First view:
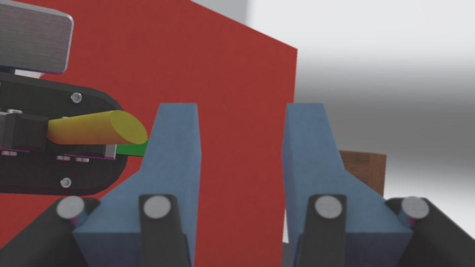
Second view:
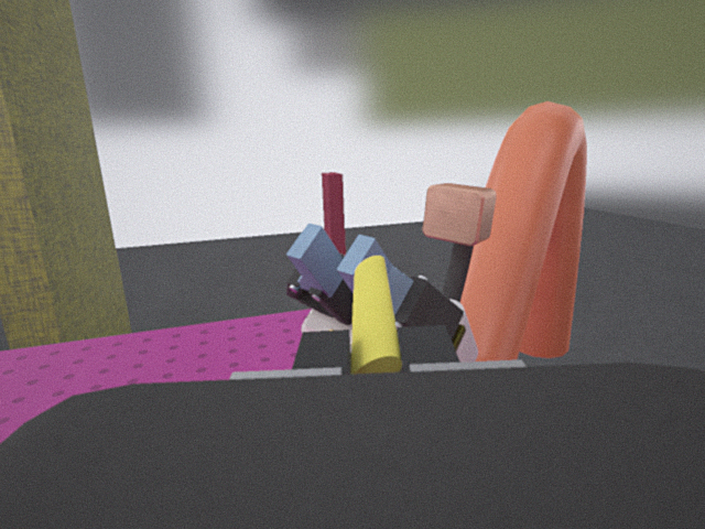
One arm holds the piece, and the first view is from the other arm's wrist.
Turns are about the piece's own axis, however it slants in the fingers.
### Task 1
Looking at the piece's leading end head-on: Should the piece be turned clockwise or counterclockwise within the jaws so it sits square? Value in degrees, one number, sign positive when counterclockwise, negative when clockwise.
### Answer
30

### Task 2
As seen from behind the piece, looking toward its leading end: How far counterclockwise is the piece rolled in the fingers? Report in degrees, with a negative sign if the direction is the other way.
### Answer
30

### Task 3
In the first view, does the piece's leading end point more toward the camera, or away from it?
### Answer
Toward

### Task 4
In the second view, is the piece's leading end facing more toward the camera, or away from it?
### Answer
Away
